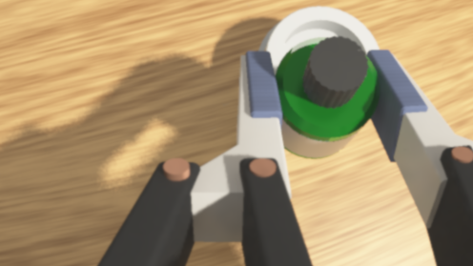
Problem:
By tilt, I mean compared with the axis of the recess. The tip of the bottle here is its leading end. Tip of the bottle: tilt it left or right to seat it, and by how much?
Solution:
Left by 5°
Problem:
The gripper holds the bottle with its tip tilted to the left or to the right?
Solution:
The tip is tilted to the right.
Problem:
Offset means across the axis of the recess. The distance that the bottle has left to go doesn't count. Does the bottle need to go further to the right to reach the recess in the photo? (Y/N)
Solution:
Y
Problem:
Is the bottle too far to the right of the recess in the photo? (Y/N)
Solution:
N
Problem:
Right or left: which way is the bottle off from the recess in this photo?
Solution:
It's off to the left.
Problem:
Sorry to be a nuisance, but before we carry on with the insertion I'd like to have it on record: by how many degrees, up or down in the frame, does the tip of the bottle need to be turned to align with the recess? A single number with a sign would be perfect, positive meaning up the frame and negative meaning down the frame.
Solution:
+4°
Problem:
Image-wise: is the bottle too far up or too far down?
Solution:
Too far down
